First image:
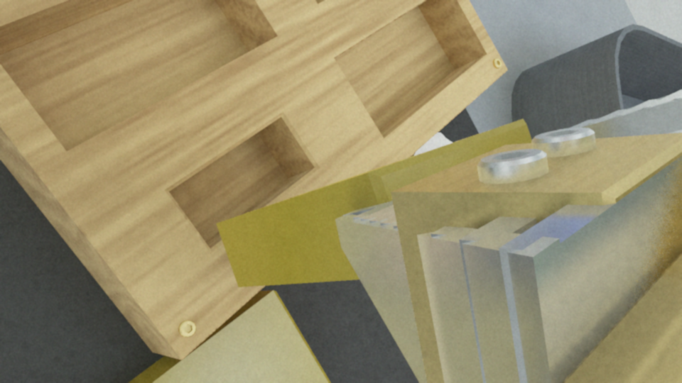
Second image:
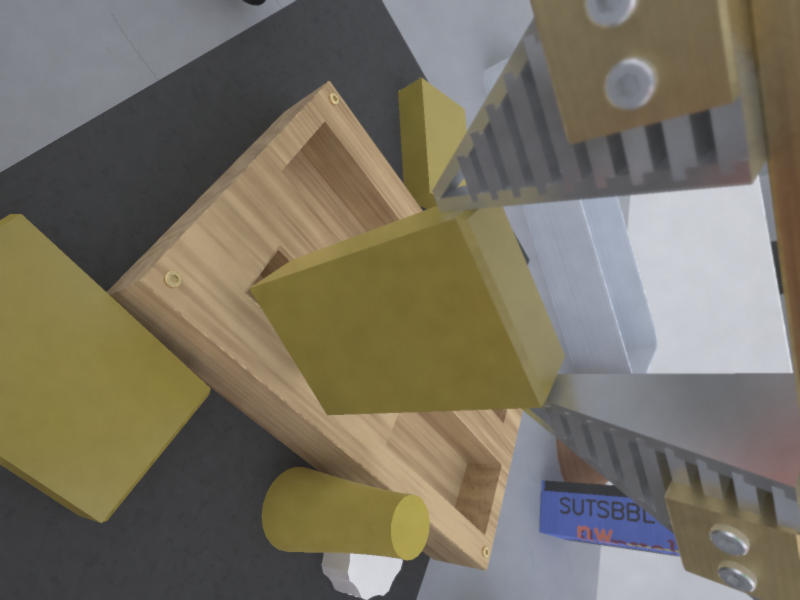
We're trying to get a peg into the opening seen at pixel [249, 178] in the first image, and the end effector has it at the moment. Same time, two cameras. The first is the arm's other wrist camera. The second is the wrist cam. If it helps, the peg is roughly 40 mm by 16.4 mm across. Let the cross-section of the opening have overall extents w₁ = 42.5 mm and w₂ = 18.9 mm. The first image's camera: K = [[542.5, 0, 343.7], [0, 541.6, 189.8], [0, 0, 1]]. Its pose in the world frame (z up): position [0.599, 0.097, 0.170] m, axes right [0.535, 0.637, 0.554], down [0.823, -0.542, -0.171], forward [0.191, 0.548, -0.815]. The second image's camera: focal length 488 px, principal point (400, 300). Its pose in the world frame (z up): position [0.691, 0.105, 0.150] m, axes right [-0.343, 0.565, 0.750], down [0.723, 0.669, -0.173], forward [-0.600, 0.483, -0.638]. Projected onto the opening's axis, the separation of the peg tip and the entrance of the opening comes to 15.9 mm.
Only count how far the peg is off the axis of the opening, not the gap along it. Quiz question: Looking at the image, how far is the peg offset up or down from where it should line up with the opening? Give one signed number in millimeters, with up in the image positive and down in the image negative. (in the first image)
-17.4 mm

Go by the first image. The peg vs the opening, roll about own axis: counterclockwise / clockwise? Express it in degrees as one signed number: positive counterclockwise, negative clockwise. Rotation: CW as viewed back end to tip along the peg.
-17.1

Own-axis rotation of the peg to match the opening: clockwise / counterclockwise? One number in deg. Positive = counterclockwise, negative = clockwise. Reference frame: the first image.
17.1

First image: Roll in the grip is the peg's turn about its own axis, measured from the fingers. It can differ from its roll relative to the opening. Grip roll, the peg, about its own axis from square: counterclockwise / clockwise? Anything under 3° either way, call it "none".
none

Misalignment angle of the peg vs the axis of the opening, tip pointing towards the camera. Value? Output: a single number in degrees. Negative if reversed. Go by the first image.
0.0

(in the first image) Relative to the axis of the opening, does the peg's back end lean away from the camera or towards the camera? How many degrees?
0.0°

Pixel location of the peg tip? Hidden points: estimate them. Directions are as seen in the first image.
(292, 229)

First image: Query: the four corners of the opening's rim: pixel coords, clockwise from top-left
(169, 191), (282, 115), (316, 167), (211, 248)

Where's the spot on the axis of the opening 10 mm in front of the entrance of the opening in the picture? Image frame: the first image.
(264, 171)

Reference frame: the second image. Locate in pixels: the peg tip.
(306, 337)

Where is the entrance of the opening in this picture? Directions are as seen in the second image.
(311, 316)

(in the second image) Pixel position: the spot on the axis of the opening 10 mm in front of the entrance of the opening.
(332, 311)

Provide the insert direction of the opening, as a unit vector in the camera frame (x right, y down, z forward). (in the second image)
[-0.75, 0.17, 0.64]

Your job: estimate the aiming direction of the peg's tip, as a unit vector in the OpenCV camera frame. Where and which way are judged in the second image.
[-0.75, 0.17, 0.64]

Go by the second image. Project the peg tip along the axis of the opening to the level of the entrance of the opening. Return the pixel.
(272, 344)

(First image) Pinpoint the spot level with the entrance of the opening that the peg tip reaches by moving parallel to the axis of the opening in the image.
(266, 235)

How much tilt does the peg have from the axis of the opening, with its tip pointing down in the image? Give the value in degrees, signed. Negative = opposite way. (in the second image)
0.0

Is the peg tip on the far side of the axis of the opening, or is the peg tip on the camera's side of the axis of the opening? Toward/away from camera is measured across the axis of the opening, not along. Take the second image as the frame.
camera's side

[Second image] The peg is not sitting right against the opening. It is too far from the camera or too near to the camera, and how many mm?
Too near to the camera, by 16.4 mm.
